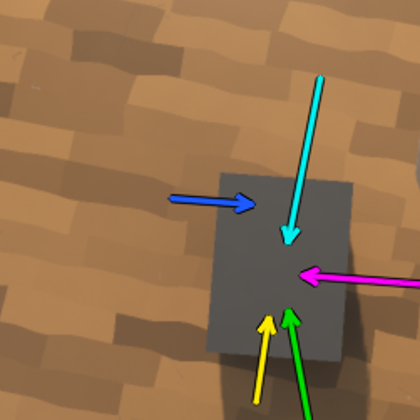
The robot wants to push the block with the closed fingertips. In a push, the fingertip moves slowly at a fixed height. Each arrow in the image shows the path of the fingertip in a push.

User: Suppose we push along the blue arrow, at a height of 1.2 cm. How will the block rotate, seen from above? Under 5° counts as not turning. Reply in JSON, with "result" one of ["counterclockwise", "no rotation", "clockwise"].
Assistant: {"result": "clockwise"}
